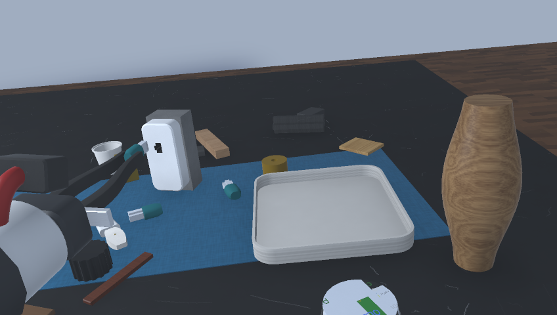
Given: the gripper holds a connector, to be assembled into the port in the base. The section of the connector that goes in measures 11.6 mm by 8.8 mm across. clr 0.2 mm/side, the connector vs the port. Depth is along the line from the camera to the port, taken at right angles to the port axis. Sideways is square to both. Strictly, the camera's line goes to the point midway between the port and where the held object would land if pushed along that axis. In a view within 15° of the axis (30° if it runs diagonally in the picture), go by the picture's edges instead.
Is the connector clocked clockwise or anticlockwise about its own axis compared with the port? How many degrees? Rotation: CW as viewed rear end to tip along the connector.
Unclear from this view: probably between 11° clockwise and 18° anticlockwise. I'd look again from closer, or from another side.
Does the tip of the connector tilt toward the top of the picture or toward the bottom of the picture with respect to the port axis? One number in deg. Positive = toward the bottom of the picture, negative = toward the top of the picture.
-1
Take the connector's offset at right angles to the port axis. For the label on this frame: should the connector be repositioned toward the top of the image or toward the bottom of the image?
Bottom
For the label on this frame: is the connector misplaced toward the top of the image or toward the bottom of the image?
Top
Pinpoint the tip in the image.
(145, 145)
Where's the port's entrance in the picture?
(158, 148)
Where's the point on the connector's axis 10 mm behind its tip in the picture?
(140, 149)
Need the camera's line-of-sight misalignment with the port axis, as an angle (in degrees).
37°
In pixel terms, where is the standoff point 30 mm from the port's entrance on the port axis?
(145, 158)
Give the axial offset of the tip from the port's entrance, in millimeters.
14.5 mm
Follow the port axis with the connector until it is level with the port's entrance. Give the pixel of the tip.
(151, 140)
